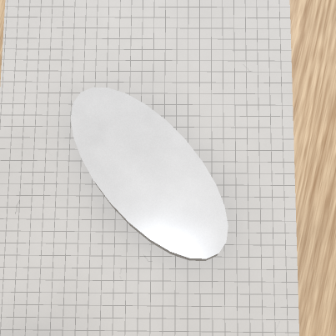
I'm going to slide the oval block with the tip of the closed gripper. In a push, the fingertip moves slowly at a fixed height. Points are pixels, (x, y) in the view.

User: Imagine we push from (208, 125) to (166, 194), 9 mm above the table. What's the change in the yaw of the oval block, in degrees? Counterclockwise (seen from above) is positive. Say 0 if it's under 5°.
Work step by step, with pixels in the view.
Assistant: In the view, it goes mostly down.
The center of mass is at (148, 173).
The push's line passes right of the center of mass.
Pushing down, right of the center of mass, turns it clockwise.
Answer: -30
